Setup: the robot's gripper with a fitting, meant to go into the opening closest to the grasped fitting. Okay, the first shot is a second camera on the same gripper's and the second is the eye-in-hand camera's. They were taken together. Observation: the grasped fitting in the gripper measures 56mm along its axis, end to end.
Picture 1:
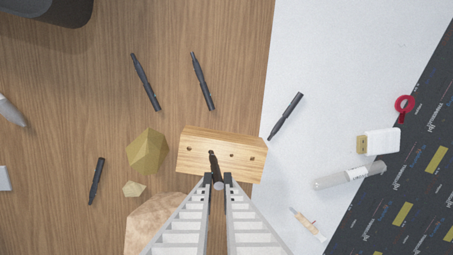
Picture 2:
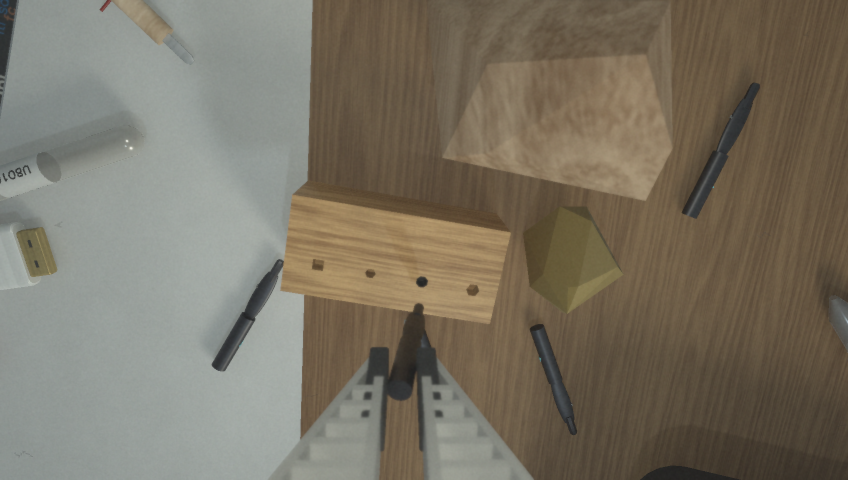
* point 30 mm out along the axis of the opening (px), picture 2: x=424, y=314
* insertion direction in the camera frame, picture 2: [-0.03, -0.26, 0.97]
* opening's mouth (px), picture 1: x=210, y=152
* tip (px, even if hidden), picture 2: x=419, y=306
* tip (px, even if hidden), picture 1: x=211, y=151
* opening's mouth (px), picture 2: x=421, y=281
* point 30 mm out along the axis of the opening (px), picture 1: x=209, y=166
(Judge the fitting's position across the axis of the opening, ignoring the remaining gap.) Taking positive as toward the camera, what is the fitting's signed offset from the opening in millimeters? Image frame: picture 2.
-5 mm
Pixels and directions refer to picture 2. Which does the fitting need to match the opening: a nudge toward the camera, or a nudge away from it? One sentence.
It needs a nudge toward the camera.
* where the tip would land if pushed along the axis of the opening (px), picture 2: x=418, y=294
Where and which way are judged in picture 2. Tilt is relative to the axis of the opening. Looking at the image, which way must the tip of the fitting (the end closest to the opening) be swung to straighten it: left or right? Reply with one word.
left
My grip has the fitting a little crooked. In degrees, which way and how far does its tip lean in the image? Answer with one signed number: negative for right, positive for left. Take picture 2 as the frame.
-6°
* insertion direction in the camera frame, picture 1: [-0.03, -0.26, 0.97]
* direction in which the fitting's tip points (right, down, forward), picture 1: [-0.14, -0.26, 0.95]
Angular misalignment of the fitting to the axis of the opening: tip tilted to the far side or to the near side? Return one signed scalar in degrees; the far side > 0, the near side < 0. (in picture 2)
1
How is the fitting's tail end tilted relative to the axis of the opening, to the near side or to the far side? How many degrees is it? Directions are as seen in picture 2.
near side, 1 degree
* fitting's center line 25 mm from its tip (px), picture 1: x=214, y=164
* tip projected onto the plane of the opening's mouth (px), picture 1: x=211, y=146
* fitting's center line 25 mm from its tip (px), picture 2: x=411, y=337
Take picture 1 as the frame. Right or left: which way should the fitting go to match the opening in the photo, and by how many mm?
Left, 1 mm
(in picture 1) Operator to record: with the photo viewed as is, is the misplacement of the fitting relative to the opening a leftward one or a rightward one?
Rightward
